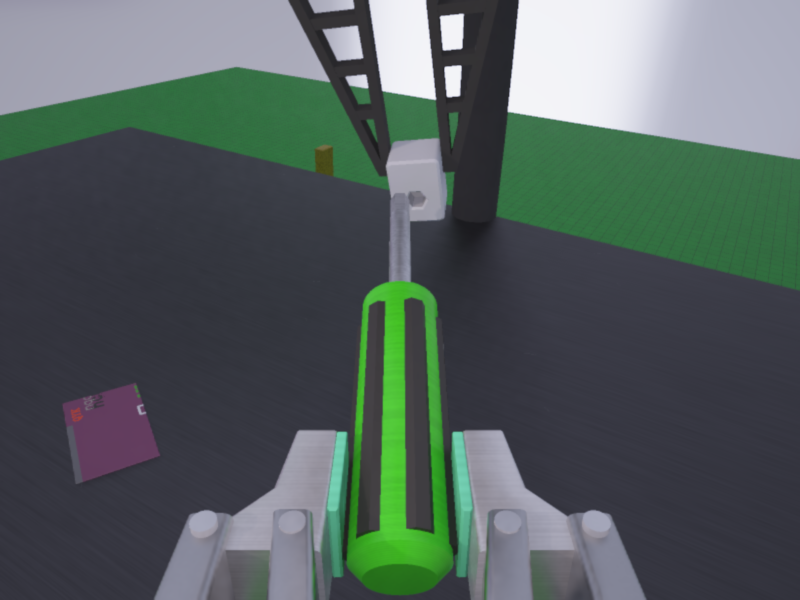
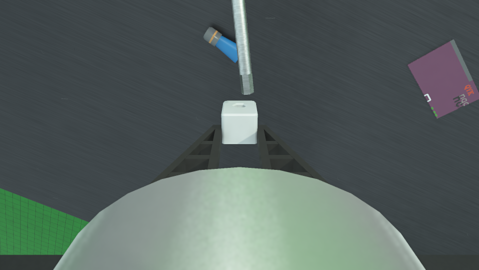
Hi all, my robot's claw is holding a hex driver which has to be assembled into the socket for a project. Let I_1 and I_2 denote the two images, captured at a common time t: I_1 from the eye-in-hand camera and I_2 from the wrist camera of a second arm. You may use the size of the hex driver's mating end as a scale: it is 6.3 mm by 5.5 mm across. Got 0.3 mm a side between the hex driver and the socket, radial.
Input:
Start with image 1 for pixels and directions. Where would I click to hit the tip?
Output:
(400, 199)
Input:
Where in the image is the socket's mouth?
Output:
(416, 200)
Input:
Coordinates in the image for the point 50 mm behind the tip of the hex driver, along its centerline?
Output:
(400, 301)
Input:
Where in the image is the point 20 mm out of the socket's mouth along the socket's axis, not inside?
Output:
(410, 233)
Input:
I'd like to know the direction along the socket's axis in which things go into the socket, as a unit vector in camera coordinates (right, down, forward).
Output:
[0.12, -0.65, 0.75]
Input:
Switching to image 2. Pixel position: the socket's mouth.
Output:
(239, 105)
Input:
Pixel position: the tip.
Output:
(247, 93)
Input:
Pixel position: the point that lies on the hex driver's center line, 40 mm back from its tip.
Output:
(238, 9)
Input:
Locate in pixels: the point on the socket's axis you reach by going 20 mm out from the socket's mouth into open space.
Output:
(239, 67)
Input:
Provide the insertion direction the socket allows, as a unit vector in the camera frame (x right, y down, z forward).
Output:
[0.00, 0.92, 0.38]
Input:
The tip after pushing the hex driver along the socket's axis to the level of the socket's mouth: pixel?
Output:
(247, 108)
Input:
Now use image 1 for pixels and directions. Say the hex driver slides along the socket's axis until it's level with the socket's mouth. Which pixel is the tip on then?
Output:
(402, 187)
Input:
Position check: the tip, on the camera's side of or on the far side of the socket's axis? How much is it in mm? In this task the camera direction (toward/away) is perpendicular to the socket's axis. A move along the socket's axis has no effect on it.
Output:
Camera's side, 4.2 mm
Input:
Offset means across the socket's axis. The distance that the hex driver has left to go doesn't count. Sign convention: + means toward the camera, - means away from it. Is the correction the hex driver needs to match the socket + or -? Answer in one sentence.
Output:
The correction is -.
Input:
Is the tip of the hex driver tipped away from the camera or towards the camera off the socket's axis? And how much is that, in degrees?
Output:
Towards, 1°
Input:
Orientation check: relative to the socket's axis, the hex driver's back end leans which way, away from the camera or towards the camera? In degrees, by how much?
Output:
Away, 1°
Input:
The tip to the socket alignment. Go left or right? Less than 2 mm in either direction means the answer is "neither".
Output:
Right
